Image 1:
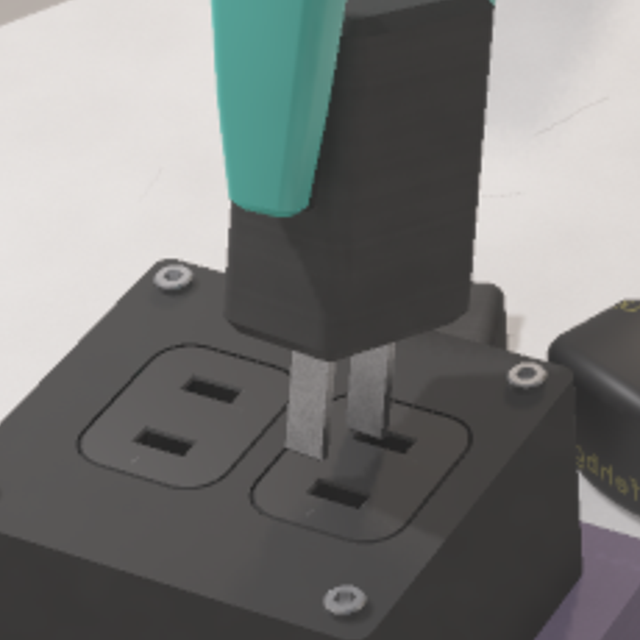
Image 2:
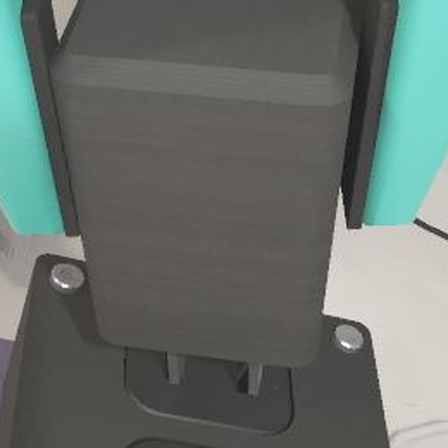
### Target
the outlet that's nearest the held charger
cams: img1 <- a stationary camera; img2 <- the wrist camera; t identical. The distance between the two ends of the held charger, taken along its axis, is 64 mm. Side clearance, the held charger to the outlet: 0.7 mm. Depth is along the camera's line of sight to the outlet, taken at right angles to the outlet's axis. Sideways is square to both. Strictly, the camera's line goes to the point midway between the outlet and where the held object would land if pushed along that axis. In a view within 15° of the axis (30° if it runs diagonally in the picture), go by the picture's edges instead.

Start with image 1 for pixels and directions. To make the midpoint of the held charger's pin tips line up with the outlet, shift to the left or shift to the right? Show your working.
Leading end at [336, 444], outlet at [362, 466]
Gap along the axis ≈ 2.6 mm
Pushed straight in, it lands at [338, 459]
Its miss has a component of 23.4 px to the left
Scale that way ≈ 7.36 px/mm
Offset = 23.4 / 7.36 = 3.2 mm
So: Right

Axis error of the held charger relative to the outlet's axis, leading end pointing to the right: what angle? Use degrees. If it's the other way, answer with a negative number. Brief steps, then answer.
Leading end at [336, 444]
50 mm back along its center line: [364, 90]
If it were straight, that would be at [310, 141]
The difference has a component of 59.0 px to the right
At about 7.62 px/mm, that's 59.0 / 7.62 = 7.7 mm
Its tail end leans asin(7.7 / 50) = 9° that way, so its leading end points to the left
So: -9

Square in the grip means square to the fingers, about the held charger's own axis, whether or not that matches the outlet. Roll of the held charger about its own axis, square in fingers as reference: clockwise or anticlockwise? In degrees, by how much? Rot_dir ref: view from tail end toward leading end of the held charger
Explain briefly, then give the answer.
Across its leading end, its midline runs from [319, 438] to [354, 450]
Square in the fingers, that would run from [316, 439] to [357, 449]
So it's rolled about 11° clockwise
So: 11 degrees clockwise

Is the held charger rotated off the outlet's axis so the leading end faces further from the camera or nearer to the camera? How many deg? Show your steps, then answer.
If it were straight, the held charger would be seen about 52° from end-on
It's seen about 70° from end-on
Its tail end leans 70 - 52 = 18° further from the camera, so its leading end points nearer to the camera
So: 18 degrees nearer

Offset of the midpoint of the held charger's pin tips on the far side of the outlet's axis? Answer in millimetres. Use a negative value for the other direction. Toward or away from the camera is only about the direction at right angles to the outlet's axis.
+1.9

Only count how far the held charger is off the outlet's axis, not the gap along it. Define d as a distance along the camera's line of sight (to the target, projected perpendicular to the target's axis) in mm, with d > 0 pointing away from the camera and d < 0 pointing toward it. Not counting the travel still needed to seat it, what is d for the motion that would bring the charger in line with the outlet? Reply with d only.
-1.9

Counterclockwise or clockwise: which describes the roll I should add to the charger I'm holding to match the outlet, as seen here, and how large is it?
Counterclockwise, 11°.
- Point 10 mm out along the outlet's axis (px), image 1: [357, 408]
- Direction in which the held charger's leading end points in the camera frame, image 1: [-0.09, 0.97, 0.22]
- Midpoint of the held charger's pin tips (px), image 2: [216, 375]
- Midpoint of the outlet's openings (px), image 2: [210, 366]
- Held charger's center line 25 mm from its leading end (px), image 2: [214, 270]
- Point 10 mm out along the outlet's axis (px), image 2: [231, 329]
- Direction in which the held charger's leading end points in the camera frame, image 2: [0.04, 0.58, 0.82]
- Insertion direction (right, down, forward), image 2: [-0.31, 0.58, 0.76]
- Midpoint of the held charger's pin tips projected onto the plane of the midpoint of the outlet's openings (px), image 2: [211, 384]

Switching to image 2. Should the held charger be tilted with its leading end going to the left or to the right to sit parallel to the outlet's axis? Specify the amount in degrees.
17 degrees left

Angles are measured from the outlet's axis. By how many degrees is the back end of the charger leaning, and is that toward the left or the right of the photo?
17°, toward the left.
